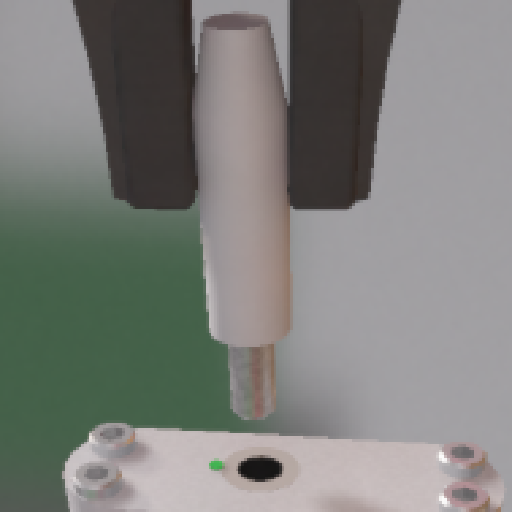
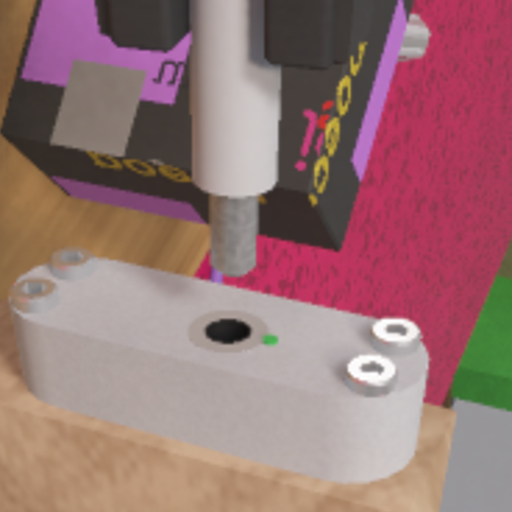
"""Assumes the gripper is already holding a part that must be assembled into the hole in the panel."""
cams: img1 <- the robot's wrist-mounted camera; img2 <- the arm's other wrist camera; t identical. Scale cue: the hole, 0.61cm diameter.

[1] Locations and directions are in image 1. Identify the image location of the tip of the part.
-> (254, 412)

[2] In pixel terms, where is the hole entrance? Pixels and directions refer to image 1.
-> (260, 468)

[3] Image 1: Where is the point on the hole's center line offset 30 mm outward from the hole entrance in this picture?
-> (257, 231)

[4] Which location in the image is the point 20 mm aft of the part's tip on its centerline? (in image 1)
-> (246, 247)

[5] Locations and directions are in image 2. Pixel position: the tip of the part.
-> (233, 268)

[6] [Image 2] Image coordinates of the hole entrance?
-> (228, 331)

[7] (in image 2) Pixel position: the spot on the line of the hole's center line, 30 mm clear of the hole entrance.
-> (223, 79)

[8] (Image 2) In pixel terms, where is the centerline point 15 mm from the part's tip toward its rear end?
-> (234, 142)

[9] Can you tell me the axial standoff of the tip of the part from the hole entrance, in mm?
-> 8

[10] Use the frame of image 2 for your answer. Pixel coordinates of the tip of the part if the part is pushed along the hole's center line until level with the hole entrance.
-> (233, 330)

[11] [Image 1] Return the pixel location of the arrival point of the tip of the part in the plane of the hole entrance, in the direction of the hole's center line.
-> (255, 470)

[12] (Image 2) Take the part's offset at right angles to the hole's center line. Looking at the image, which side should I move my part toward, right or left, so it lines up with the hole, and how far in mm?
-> Left, 1 mm

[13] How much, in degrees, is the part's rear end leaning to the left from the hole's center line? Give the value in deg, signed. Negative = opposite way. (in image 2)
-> -2

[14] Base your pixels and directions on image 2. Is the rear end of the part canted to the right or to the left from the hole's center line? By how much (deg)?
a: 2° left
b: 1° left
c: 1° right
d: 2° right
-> d
